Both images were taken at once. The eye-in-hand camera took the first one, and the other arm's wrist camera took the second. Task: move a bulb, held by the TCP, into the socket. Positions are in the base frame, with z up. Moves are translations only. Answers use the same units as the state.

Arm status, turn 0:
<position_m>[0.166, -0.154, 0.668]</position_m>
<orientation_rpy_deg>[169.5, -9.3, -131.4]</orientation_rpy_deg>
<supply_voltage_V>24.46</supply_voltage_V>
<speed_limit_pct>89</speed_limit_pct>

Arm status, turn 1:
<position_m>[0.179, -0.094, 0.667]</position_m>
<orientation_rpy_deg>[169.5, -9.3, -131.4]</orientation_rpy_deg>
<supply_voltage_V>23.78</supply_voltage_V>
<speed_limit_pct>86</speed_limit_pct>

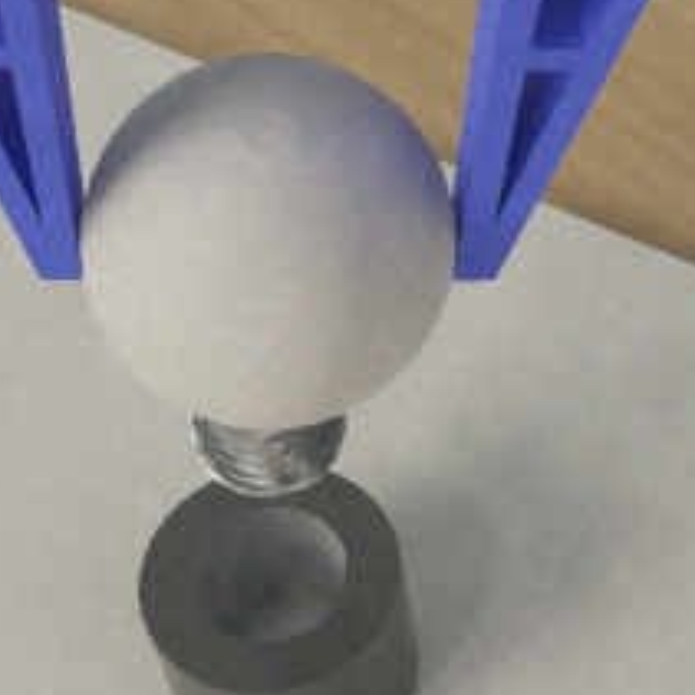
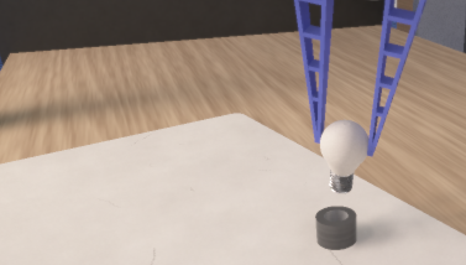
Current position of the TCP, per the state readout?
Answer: [0.179, -0.094, 0.667]

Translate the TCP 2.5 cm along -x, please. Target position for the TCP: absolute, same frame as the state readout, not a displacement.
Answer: [0.154, -0.094, 0.667]

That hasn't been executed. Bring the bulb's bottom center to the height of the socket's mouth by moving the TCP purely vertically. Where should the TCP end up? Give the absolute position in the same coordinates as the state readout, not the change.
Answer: [0.179, -0.094, 0.651]

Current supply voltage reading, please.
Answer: 23.78 V
